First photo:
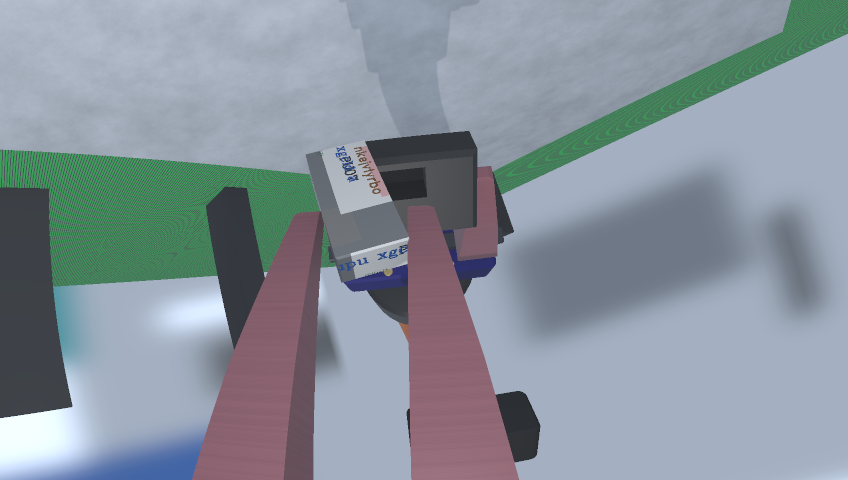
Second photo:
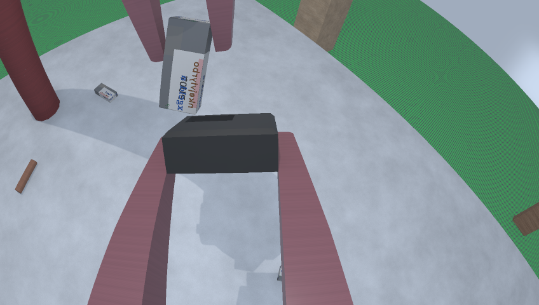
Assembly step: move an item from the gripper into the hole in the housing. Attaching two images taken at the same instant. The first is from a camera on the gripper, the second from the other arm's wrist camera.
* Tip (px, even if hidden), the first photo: [336, 159]
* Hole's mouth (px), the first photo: [396, 185]
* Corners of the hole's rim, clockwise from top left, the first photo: [364, 173], [425, 167], [427, 197], [369, 203]
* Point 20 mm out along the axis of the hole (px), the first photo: [400, 220]
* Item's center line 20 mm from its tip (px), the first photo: [352, 201]
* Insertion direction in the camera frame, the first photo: [-0.10, -0.62, 0.78]
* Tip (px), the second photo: [180, 107]
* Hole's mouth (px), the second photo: [210, 118]
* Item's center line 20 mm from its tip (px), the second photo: [184, 67]
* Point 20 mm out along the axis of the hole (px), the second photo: [207, 71]
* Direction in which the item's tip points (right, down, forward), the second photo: [-0.23, 0.84, 0.48]
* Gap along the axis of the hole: 3.2 mm
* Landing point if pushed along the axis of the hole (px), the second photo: [180, 114]
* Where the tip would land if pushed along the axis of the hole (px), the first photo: [337, 154]

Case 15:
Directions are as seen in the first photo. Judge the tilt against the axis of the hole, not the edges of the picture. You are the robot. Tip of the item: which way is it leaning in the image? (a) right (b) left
b

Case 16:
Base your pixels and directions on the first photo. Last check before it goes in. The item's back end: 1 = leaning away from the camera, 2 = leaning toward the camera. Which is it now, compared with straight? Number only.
1

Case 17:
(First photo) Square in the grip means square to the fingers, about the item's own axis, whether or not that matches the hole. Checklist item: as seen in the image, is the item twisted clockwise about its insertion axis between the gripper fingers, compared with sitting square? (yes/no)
Yes

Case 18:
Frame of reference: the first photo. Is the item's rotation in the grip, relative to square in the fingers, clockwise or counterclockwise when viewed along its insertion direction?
Clockwise

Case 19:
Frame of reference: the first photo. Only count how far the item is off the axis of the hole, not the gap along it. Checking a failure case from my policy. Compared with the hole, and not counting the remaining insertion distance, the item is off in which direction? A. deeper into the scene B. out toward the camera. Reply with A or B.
B

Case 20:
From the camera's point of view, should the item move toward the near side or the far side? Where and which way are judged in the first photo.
Toward the far side.
